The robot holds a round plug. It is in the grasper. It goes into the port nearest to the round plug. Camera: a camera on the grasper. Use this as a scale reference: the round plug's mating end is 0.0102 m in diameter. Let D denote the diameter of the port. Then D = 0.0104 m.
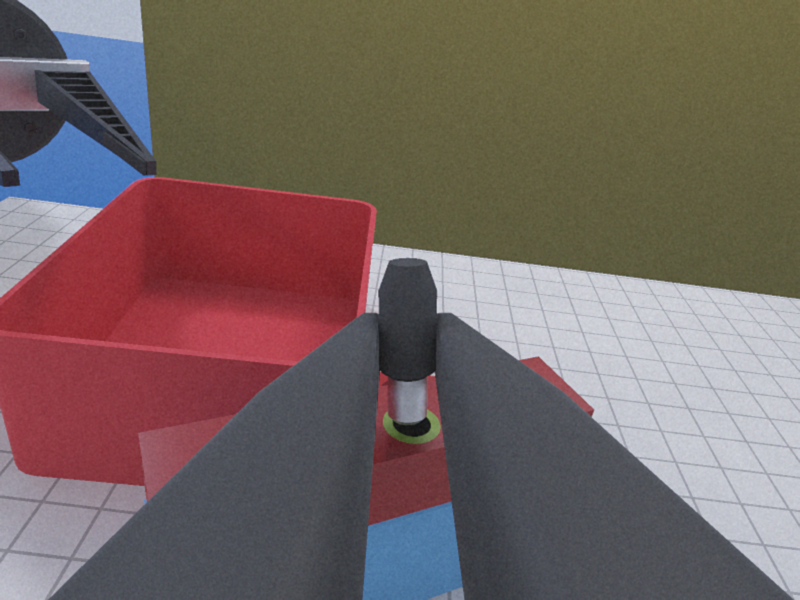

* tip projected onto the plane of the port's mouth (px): (405,429)
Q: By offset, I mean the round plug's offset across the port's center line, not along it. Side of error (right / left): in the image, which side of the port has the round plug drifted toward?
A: Left
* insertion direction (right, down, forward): [-0.12, 0.86, 0.50]
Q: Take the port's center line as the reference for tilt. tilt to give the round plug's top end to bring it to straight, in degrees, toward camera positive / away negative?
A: +12.7°
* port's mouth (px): (411,423)
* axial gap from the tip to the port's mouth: 4 mm
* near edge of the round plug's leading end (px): (405,425)
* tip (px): (407,418)
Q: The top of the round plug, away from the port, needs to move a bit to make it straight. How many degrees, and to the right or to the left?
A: 8.2° to the right
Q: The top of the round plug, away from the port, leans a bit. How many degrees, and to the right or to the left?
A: 8.2° to the left
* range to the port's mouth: 16.7 cm
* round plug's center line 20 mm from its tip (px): (407,345)
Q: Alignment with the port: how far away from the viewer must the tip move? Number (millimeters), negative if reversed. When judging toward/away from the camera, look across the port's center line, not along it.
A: 3
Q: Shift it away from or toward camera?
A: Away
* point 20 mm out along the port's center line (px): (422,361)
